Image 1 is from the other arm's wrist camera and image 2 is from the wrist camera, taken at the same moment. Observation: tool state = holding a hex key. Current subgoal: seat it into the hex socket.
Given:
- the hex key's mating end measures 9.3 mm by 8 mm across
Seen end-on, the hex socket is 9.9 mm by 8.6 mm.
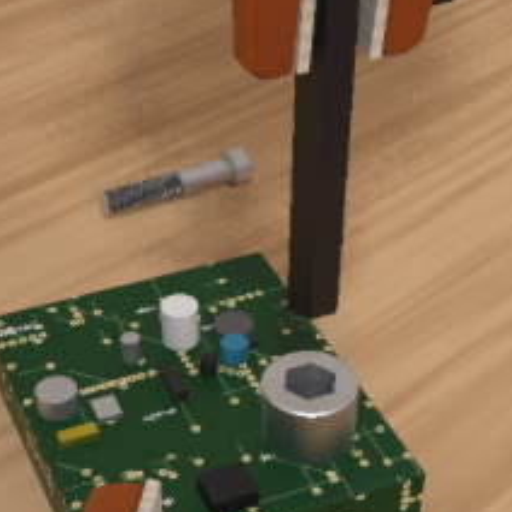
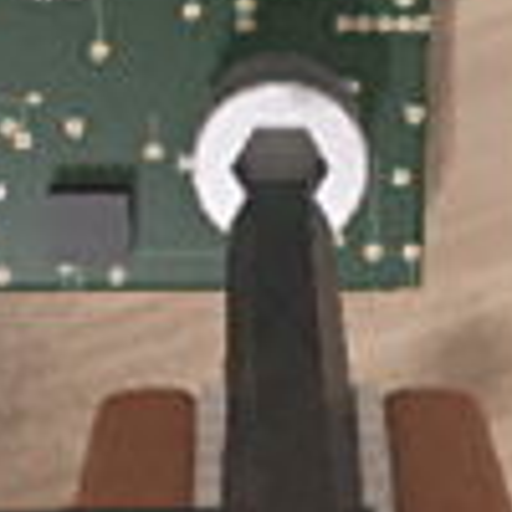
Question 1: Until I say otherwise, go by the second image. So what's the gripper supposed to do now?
It's lined up and straight, so push it straight in.
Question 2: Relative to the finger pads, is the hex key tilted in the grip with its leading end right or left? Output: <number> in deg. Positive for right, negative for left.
0
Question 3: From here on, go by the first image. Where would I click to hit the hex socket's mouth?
(309, 381)
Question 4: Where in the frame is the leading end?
(312, 304)
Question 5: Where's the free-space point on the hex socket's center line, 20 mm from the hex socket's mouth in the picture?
(314, 288)
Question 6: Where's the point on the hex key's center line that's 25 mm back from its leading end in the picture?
(320, 170)
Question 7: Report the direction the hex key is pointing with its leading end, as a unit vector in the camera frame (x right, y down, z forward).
[-0.05, 0.71, 0.70]
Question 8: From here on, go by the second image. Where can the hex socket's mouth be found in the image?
(280, 169)
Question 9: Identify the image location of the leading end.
(279, 222)
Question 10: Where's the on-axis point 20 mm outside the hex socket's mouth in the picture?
(282, 232)
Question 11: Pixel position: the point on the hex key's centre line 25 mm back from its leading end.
(284, 318)
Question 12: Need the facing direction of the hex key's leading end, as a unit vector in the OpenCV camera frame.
[0.00, -0.33, 0.94]
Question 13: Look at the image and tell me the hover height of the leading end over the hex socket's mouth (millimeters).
16.8
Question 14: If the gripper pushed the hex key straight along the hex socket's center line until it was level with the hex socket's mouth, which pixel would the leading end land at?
(277, 169)
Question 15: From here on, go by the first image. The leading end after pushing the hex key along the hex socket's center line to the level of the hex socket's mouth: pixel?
(309, 381)
